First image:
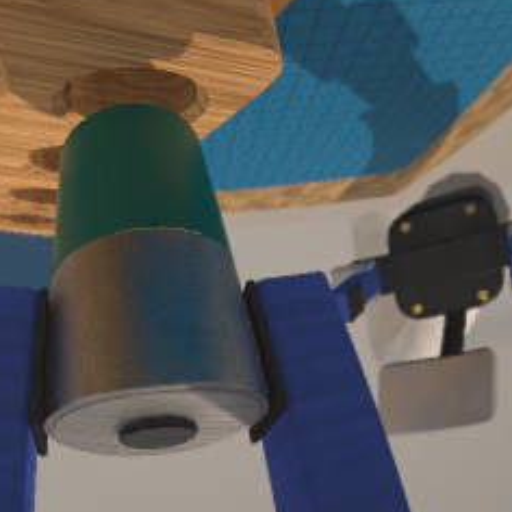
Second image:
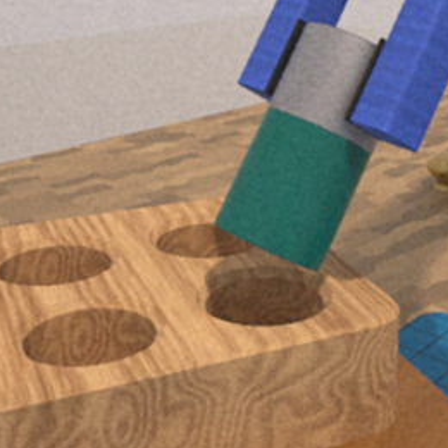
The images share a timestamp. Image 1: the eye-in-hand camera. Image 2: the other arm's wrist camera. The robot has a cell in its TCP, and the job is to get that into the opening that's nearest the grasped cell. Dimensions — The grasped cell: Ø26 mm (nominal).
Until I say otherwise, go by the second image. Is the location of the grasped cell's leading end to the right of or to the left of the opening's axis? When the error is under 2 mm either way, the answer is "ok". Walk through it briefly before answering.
Tip at x=265, y=248, opening at x=264, y=294
Gap along the axis ≈ 11.1 mm
Pushed straight in, it lands at x=265, y=294
Its miss has a component of 0.7 px to the right
Scale that way ≈ 4.47 px/mm
Offset = 0.7 / 4.47 = 0.2 mm
Final answer: ok
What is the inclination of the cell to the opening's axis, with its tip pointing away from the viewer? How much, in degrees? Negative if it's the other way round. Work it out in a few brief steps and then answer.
If it were straight, the cell would be seen about 67° from end-on
It's seen about 87° from end-on
Its rear end leans 87 - 67 = 20° away from the viewer, so its tip points toward the viewer
Final answer: -20
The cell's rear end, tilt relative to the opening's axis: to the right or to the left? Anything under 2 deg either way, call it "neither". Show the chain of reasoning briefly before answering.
Tip at x=265, y=248
50 mm back along its center line: x=358, y=46
If it were straight, that would be at x=268, y=25
The difference has a component of 93.9 px to the right
At about 4.53 px/mm, that's 93.9 / 4.53 = 20.7 mm
Its rear end leans asin(20.7 / 50) = 24° that way, so its tip points to the left
Final answer: right
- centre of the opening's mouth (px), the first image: x=129, y=106
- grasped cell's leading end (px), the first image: x=131, y=160
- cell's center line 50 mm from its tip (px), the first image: x=157, y=429
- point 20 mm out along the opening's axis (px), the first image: x=130, y=208
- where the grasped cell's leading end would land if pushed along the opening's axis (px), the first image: x=130, y=106
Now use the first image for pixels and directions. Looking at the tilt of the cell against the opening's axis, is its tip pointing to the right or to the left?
left
